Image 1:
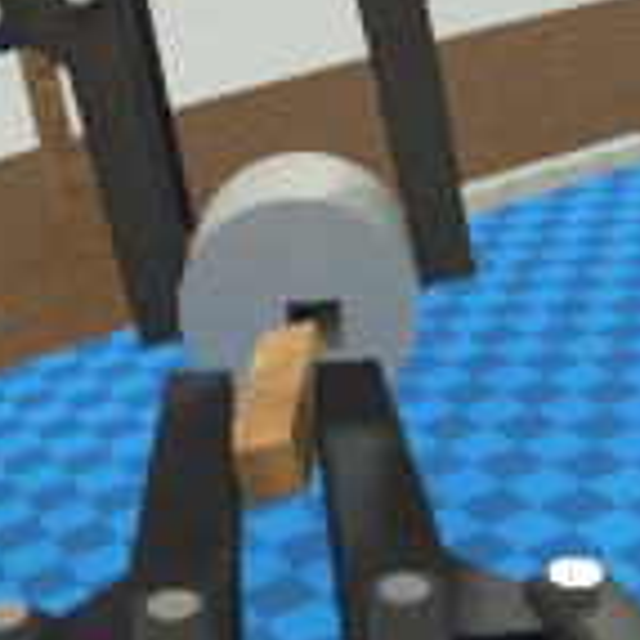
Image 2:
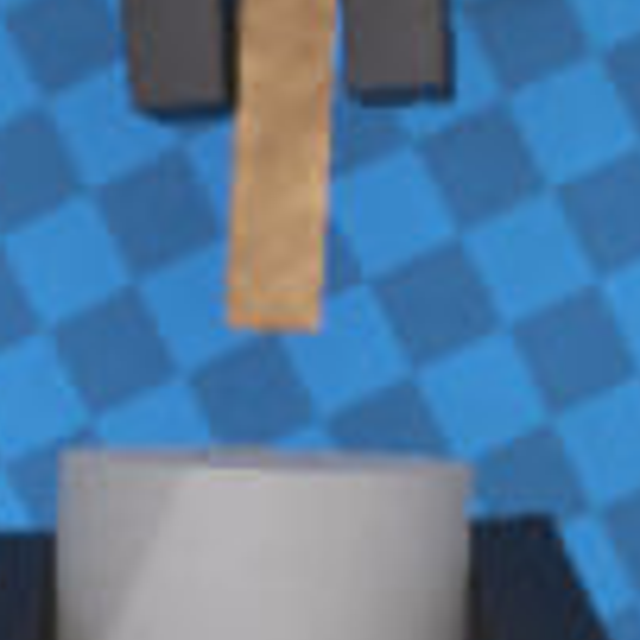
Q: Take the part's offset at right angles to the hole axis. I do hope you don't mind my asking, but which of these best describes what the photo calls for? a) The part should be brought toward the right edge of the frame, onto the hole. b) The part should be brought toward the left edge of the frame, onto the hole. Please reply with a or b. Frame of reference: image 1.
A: a

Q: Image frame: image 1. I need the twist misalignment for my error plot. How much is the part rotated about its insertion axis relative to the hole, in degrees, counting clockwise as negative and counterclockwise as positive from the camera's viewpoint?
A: 14.1°

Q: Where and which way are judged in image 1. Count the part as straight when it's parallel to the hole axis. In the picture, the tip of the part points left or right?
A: right

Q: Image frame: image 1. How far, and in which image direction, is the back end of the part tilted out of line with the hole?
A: 2.4° to the left

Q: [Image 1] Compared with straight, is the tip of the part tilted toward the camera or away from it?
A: The tip is tilted 5.0° away from the camera.

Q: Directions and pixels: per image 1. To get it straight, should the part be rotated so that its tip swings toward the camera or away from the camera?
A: Toward the camera

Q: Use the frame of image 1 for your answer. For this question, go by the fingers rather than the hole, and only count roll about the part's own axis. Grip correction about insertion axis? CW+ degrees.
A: +13.5°

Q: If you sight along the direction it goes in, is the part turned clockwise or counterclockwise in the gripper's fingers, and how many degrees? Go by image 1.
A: Counterclockwise, 13.5 degrees
